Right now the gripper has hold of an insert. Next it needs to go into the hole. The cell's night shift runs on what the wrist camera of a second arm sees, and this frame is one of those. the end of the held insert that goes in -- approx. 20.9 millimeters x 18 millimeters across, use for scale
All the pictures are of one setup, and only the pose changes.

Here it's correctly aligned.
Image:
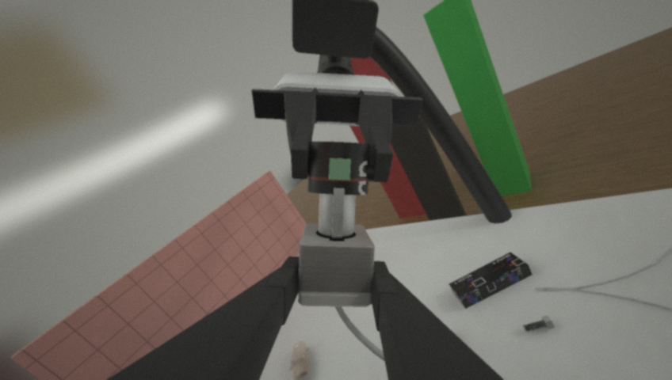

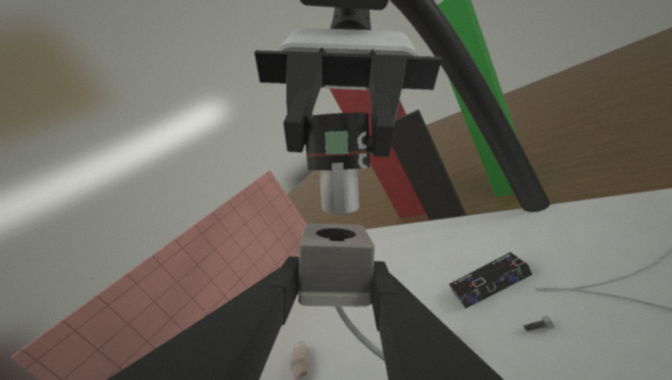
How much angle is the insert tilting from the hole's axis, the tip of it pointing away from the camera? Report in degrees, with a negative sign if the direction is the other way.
4

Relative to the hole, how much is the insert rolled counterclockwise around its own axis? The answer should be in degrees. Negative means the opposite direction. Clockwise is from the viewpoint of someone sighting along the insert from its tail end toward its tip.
-4

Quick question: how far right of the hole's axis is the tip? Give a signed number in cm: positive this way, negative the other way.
0.2
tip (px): (340, 209)
